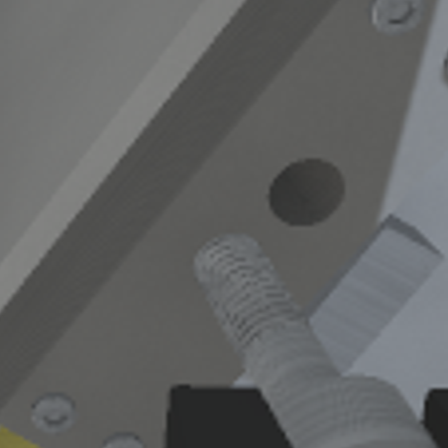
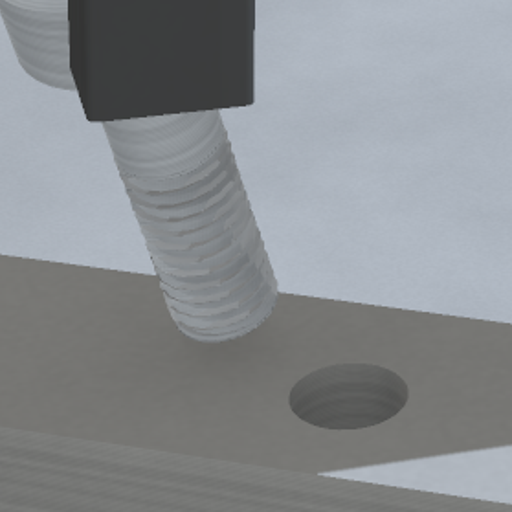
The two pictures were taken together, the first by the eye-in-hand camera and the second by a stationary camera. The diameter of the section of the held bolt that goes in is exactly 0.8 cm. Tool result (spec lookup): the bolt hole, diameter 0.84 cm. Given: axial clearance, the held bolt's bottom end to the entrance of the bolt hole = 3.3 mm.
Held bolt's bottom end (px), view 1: (225, 259)
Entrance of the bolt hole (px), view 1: (306, 193)
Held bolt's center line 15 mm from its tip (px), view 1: (278, 349)
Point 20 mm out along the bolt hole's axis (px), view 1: (371, 272)
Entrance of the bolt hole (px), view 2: (348, 395)
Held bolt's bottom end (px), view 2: (226, 306)
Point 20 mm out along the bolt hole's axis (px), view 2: (335, 143)
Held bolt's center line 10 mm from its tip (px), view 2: (190, 202)
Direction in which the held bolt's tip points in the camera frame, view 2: [0.18, 0.81, 0.55]
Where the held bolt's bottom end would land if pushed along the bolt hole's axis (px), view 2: (229, 346)
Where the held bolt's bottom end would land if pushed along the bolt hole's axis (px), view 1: (218, 246)
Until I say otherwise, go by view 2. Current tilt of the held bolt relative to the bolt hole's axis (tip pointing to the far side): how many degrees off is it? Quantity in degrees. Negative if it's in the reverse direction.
+10
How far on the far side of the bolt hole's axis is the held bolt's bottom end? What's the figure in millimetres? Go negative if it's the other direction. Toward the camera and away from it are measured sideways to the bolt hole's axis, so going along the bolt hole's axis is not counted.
+8
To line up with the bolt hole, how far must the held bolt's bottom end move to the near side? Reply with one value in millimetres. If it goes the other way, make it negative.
+8
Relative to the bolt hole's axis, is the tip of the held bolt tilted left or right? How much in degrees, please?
11° right
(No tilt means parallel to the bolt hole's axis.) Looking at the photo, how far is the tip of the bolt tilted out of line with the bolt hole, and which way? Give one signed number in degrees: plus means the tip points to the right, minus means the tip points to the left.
11°
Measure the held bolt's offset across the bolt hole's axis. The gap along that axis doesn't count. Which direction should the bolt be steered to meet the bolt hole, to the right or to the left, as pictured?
It should be steered to the right.
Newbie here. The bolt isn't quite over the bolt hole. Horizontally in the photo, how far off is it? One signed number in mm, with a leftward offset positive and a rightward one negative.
+8 mm
